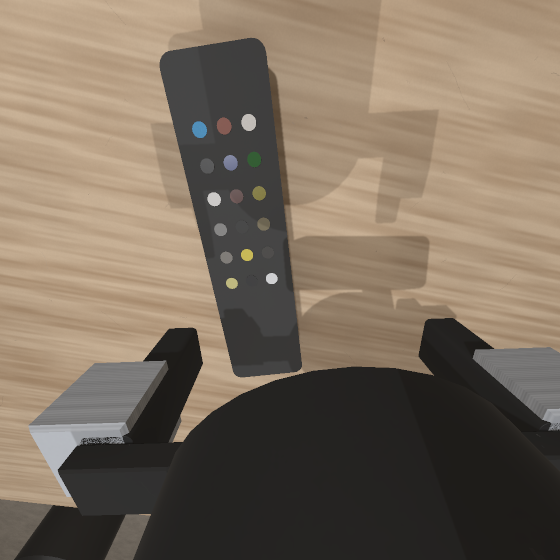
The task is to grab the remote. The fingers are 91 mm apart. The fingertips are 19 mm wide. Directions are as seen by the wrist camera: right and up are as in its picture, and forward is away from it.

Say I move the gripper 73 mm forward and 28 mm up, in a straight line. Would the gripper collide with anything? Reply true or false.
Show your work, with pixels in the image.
Path of the gripper's tip: [310, 343] to [297, 277]
Height above the table: 70 mm to -8 mm
After 52 mm, a finger hits the remote at [226, 309].
Answer: true

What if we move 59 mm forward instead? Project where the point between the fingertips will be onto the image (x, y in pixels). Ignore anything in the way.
[298, 319]

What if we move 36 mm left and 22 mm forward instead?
[233, 331]

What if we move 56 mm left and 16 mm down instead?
[173, 382]

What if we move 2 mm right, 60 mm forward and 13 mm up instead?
[301, 300]

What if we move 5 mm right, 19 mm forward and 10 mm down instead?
[316, 352]

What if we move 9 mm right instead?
[332, 343]
